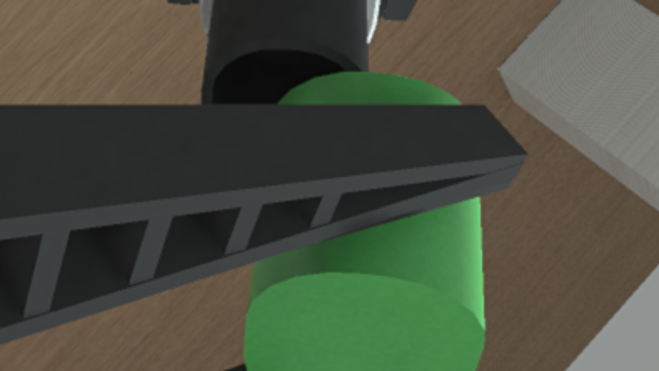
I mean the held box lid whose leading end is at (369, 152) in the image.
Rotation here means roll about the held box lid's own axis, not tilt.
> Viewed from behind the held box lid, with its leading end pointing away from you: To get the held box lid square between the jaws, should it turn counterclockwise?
no
